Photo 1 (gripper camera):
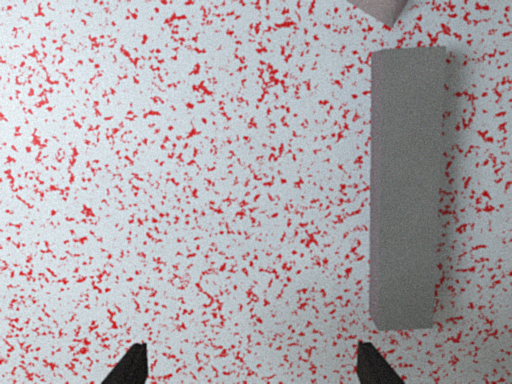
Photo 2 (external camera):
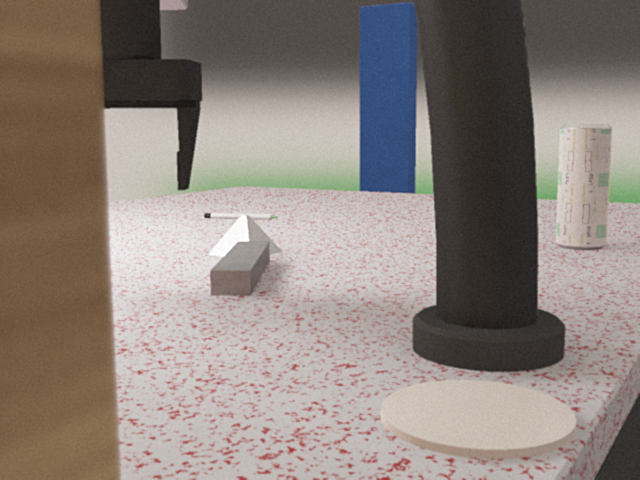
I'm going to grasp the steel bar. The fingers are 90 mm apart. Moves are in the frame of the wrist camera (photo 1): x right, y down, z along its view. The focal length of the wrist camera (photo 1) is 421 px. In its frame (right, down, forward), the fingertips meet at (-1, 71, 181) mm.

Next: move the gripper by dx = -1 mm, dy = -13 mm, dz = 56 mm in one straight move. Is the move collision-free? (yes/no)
yes
